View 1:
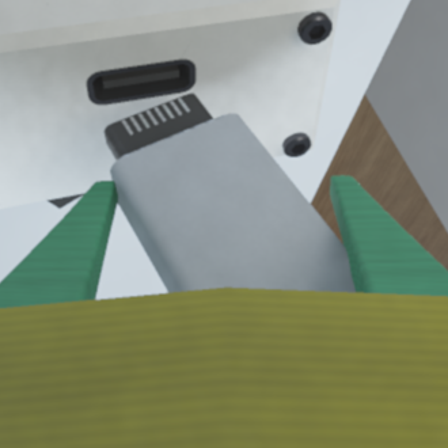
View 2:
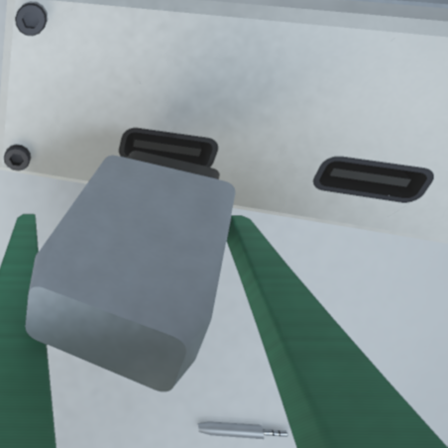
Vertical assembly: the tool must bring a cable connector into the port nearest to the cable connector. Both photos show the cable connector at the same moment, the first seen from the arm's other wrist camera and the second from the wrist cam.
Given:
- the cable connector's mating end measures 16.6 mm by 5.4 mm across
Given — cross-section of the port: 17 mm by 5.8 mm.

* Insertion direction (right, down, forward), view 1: [-0.28, -0.71, 0.65]
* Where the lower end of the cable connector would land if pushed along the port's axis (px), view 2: (167, 149)
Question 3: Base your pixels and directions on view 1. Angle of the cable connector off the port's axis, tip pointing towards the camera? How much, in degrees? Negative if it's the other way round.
2
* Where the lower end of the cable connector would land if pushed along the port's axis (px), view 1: (141, 82)
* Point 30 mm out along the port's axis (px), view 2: (180, 235)
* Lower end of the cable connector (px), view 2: (171, 171)
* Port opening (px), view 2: (167, 149)
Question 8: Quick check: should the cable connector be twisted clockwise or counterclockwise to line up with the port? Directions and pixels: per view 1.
clockwise
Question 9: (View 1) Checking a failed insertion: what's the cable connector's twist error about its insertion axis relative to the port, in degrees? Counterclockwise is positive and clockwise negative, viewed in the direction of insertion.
2°
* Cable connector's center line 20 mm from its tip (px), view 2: (148, 223)
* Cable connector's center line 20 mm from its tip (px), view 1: (209, 204)
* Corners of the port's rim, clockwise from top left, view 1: (91, 77), (190, 62), (190, 87), (95, 102)
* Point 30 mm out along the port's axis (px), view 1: (179, 218)
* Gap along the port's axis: 9.1 mm
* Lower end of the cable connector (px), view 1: (151, 118)
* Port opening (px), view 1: (142, 82)
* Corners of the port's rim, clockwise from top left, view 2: (128, 131), (214, 143), (205, 168), (122, 155)
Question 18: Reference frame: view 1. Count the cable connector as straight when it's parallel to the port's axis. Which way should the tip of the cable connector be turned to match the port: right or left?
Right
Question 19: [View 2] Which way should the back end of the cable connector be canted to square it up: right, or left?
It should be canted right.
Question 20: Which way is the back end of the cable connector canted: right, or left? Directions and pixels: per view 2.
It's canted left.
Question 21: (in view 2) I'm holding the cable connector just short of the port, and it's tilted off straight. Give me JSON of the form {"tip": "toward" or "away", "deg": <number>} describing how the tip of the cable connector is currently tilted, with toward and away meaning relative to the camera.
{"tip": "away", "deg": 6}
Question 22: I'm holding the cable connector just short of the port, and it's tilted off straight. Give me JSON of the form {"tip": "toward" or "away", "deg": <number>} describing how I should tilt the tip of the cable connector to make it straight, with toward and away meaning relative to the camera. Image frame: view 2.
{"tip": "toward", "deg": 6}
